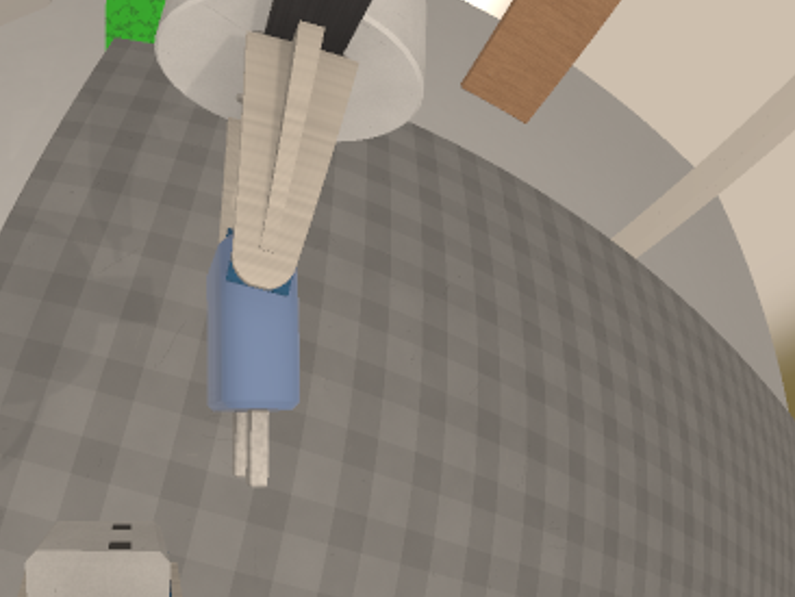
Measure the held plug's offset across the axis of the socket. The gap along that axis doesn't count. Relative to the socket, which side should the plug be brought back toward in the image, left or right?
Left
